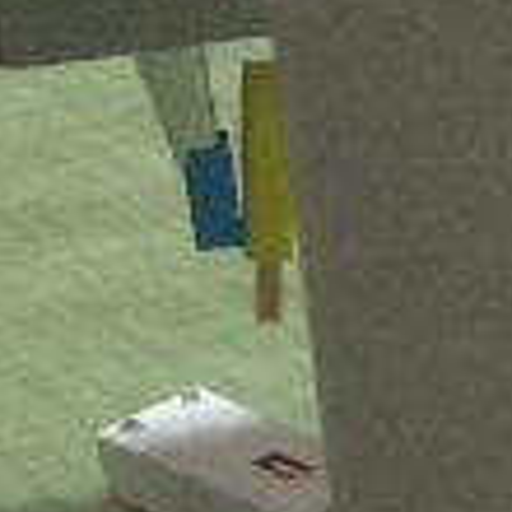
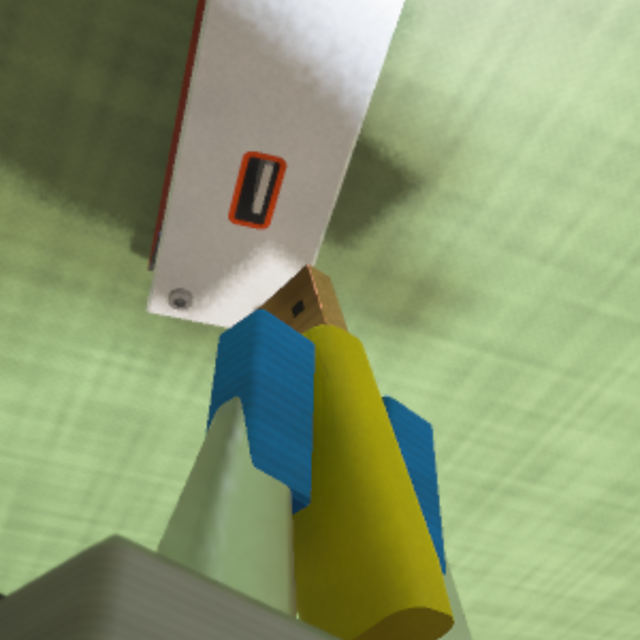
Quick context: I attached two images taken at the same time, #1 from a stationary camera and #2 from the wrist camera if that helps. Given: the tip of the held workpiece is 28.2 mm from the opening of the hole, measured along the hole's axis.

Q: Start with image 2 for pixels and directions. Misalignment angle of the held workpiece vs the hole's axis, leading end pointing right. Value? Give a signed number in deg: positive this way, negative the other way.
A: -13.0
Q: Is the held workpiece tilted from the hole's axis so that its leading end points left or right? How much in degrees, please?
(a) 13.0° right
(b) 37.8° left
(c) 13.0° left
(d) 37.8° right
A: c
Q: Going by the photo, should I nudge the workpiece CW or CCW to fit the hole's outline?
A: Nudge it 30.5° CCW.
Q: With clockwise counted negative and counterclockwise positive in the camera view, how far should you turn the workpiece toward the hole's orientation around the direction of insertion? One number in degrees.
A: +30.5°
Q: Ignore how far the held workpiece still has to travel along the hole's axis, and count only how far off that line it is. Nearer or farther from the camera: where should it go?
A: farther
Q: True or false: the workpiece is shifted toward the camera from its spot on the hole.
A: True
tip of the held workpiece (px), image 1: (267, 317)
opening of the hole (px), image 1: (283, 466)
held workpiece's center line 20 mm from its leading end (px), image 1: (266, 211)
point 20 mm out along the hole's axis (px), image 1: (265, 371)
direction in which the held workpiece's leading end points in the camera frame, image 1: [-0.03, 0.92, 0.39]
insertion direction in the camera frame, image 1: [0.13, 0.84, 0.53]
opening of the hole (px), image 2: (256, 191)
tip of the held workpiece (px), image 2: (287, 298)
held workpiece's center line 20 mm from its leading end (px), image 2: (320, 416)
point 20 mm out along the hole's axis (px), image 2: (247, 272)
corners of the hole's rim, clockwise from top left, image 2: (249, 155), (281, 162), (263, 225), (233, 218)
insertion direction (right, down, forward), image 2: [0.01, -0.61, 0.79]
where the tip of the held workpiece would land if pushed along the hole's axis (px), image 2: (293, 178)
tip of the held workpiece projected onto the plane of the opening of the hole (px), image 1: (292, 451)
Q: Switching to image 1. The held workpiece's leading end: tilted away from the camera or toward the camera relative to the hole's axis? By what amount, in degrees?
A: 7.9° toward
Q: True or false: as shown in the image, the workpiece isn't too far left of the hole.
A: True
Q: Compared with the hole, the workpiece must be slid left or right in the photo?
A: Left
